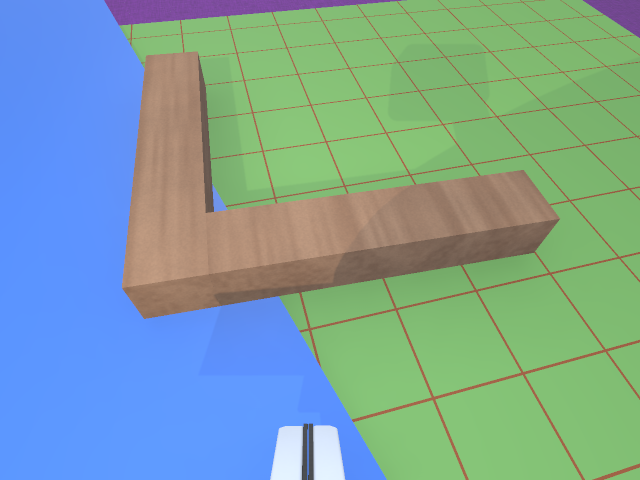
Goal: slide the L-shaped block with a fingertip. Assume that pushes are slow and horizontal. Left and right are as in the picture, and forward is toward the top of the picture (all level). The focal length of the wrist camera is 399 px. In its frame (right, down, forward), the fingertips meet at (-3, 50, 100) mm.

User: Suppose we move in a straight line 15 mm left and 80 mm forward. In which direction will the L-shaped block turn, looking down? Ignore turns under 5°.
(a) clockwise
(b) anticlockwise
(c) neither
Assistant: c

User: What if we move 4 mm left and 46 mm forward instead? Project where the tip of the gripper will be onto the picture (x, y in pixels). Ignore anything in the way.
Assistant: (298, 279)

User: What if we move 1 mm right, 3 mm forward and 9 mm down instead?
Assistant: (310, 430)
